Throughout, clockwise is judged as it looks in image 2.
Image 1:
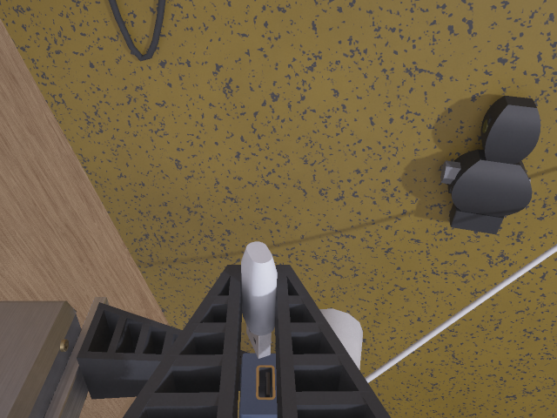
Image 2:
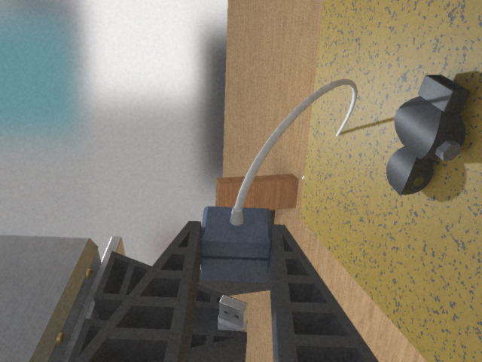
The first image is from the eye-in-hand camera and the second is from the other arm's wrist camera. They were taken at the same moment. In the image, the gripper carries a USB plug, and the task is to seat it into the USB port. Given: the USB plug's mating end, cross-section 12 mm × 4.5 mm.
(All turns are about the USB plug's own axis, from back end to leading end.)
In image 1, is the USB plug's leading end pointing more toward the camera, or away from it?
Away

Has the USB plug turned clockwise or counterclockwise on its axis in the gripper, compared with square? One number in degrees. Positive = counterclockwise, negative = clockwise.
-21
